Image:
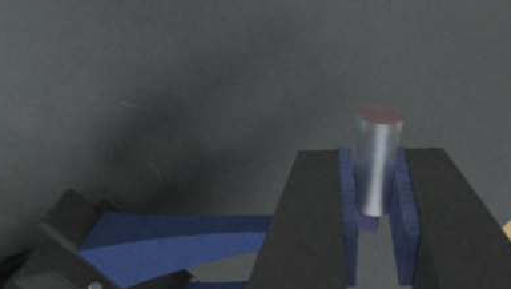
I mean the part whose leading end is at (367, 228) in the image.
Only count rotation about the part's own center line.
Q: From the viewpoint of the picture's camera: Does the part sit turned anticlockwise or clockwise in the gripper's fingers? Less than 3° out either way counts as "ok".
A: clockwise

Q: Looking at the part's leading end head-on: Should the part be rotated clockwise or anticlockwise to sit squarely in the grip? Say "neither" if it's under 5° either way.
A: clockwise

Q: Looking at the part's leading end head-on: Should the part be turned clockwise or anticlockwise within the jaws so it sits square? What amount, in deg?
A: clockwise, 17°
